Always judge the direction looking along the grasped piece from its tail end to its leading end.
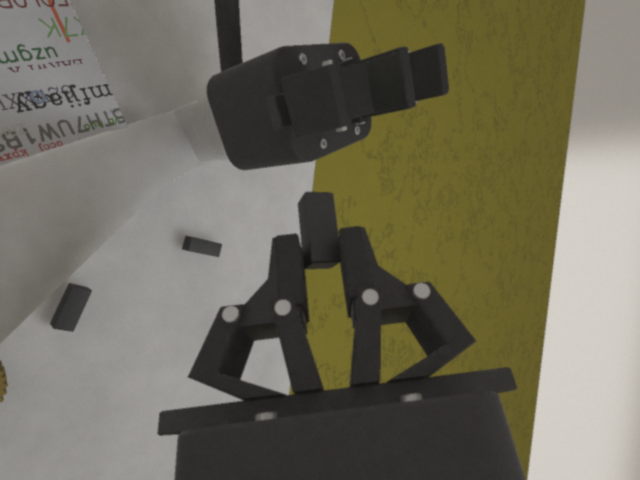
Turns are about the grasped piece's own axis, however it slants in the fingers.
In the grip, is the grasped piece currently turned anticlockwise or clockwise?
Clockwise
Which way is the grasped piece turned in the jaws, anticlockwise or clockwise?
Clockwise
